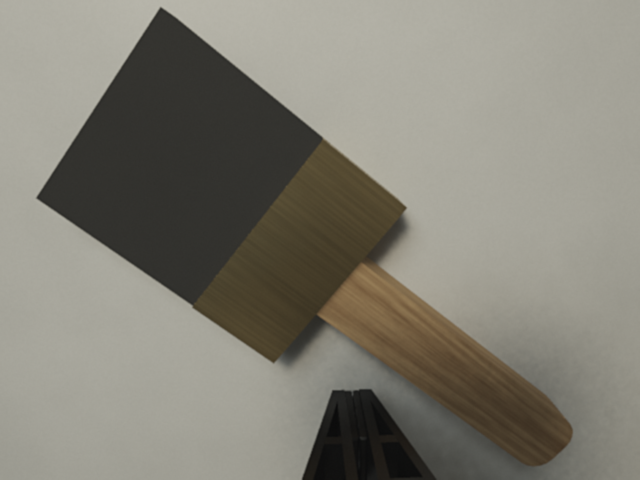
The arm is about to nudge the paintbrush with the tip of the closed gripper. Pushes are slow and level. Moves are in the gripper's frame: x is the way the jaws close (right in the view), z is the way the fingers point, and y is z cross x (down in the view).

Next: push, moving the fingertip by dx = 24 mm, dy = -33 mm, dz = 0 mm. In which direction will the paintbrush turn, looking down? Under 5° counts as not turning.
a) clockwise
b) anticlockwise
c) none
b

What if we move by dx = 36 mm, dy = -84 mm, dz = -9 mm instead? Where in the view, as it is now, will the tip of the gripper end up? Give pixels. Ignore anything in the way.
(519, 99)

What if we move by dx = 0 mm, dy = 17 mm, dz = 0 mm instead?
(350, 461)
